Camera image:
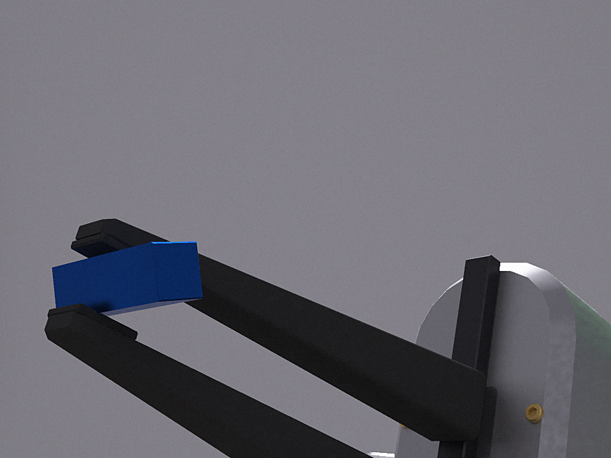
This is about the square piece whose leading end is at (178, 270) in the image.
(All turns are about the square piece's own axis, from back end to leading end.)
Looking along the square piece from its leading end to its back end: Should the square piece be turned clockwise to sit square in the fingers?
yes

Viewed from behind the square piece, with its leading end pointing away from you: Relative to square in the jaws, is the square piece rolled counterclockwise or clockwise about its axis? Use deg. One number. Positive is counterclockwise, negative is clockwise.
-27

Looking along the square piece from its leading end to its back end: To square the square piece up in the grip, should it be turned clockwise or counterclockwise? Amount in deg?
clockwise, 27°

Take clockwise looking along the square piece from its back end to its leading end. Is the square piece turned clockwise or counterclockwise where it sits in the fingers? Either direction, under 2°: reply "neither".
clockwise
